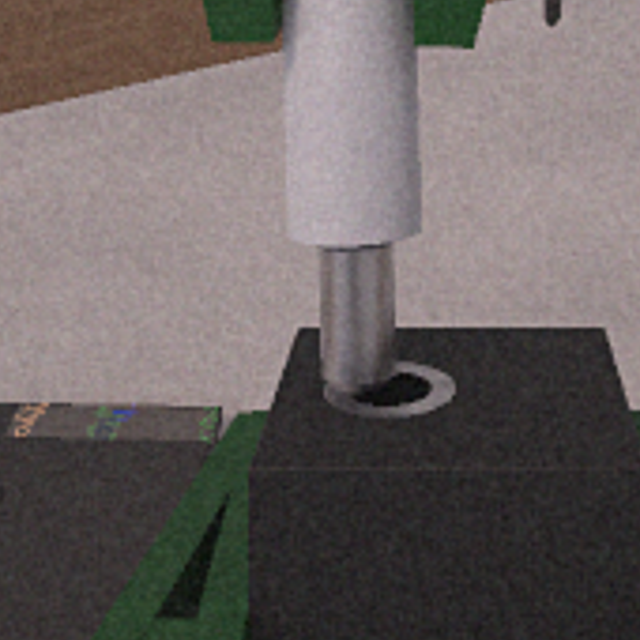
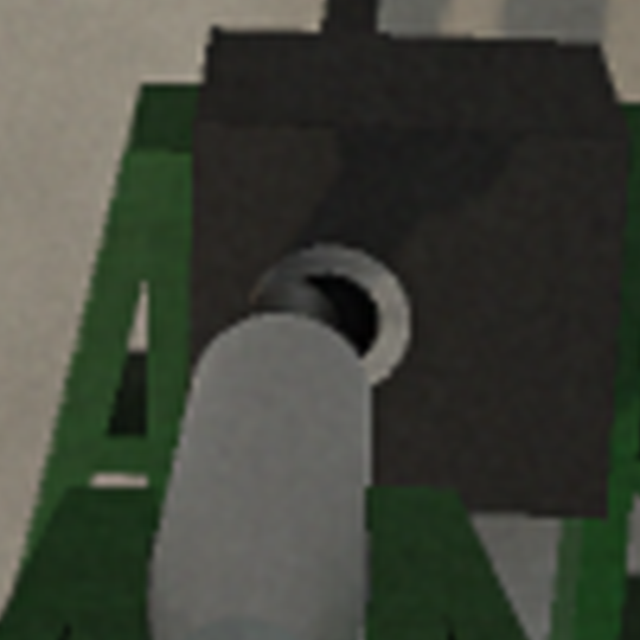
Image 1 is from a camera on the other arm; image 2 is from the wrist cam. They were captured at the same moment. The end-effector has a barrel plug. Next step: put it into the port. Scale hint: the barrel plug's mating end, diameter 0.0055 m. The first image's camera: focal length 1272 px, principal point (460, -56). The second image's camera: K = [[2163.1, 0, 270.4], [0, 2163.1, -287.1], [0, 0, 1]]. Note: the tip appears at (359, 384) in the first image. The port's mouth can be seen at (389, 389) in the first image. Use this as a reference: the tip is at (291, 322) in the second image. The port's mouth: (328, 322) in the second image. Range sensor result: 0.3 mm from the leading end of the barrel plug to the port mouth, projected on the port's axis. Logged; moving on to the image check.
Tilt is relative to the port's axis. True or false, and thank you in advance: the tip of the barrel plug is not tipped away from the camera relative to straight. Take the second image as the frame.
False

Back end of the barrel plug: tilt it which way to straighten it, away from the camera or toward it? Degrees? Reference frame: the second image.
Away from the camera, 5°

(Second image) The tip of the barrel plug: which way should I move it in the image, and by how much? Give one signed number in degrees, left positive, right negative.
2°

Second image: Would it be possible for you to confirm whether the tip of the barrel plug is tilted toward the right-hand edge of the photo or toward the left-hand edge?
It is tilted toward the right-hand edge.
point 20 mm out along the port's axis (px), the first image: (388, 116)
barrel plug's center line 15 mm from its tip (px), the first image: (354, 176)
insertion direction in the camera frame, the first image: [0.00, 1.00, 0.06]
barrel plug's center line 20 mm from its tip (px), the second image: (271, 477)
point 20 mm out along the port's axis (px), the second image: (325, 510)
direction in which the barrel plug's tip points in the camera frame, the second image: [0.06, -0.11, 0.99]
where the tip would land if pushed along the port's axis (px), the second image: (291, 319)
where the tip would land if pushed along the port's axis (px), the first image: (359, 388)

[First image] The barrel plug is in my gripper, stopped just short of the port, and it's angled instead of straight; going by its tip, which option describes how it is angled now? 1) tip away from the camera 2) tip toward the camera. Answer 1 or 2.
2

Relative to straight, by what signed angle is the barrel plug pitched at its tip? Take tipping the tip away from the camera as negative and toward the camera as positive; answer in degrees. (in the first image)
+5°
